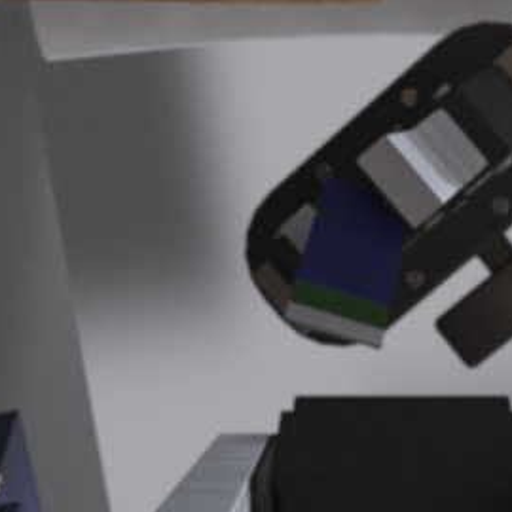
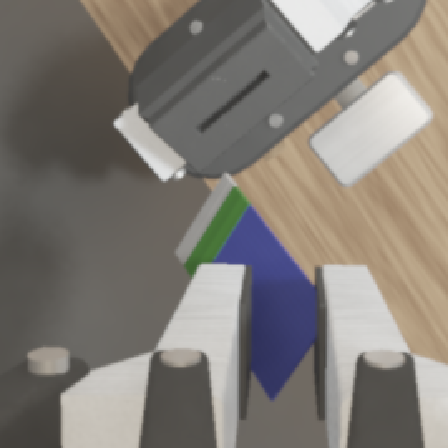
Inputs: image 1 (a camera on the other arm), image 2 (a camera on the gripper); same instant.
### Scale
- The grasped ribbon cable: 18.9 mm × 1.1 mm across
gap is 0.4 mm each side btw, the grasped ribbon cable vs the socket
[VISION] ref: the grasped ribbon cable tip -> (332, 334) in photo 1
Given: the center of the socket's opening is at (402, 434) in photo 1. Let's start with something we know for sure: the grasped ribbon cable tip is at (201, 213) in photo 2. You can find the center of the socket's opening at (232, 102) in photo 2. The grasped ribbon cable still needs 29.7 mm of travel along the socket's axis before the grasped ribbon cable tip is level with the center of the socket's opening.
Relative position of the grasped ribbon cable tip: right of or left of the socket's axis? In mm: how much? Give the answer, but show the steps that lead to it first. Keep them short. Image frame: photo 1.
Tip at (332, 334), socket at (402, 434)
Gap along the axis ≈ 29.7 mm
Pushed straight in, it lands at (322, 431)
Its miss has a component of 79.8 px left
Scale that way ≈ 6.17 px/mm
Offset = 79.8 / 6.17 = 12.9 mm
Answer: 12.9 mm left
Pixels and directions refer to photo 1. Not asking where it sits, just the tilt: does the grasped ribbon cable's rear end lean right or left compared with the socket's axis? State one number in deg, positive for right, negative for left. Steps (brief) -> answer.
Tip at (332, 334)
30 mm back along its center line: (361, 220)
If it were straight, that would be at (340, 258)
The difference has a component of 19.3 px right
At about 4.83 px/mm, that's 19.3 / 4.83 = 4.0 mm
Its rear end leans asin(4.0 / 30) = 8° that way, so its tip points left
Answer: 8
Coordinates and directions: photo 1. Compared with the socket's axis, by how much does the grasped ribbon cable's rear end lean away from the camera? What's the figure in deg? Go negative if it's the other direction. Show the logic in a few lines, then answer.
Tip at (332, 334)
30 mm back along its center line: (361, 220)
If it were straight, that would be at (340, 258)
The difference has a component of 44.3 px toward the camera
At about 4.31 px/mm, that's 44.3 / 4.31 = 10.3 mm
Its rear end leans asin(10.3 / 30) = 20° that way, so its tip points away from the camera
Answer: -20
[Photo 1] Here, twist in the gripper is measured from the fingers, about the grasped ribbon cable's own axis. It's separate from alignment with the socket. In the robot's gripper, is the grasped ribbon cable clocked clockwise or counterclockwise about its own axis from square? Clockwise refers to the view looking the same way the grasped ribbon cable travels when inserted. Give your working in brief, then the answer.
Across its tip, its midline runs from (283, 319) to (381, 348)
Square in the fingers, that would run from (298, 304) to (364, 361)
So it's rolled about 36° clockwise
Answer: clockwise
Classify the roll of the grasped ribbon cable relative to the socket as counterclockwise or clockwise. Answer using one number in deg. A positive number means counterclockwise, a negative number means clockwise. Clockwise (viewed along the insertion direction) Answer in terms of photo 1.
18
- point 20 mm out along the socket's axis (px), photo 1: (402, 365)
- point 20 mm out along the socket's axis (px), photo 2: (243, 145)
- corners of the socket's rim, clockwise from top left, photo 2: (195, 129), (264, 70), (269, 76), (201, 134)
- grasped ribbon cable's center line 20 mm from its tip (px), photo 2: (249, 281)
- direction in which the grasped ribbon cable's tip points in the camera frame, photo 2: [-0.48, -0.53, 0.70]
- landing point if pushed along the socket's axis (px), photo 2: (189, 142)
